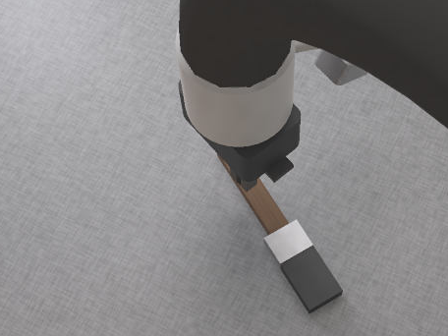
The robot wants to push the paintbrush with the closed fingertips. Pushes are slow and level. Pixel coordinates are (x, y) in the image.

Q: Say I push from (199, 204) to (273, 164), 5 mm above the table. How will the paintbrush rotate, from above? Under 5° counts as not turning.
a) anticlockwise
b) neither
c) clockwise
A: c
